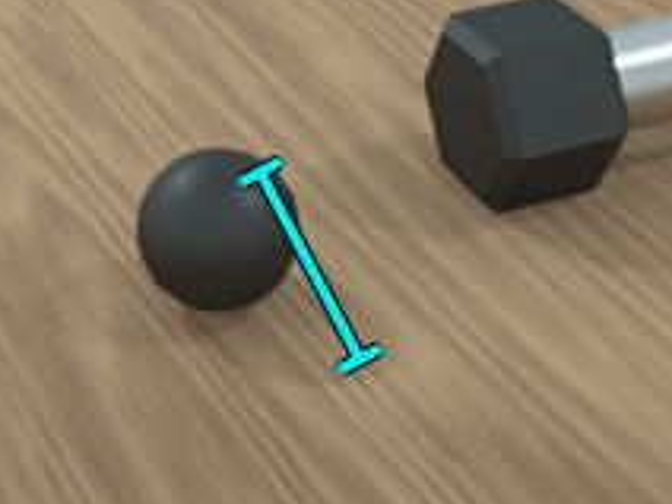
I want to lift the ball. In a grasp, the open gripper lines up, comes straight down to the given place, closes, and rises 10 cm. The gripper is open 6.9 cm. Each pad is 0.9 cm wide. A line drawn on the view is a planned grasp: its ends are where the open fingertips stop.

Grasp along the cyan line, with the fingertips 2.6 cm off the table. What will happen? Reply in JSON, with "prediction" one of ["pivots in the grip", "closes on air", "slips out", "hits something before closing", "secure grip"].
{"prediction": "hits something before closing"}
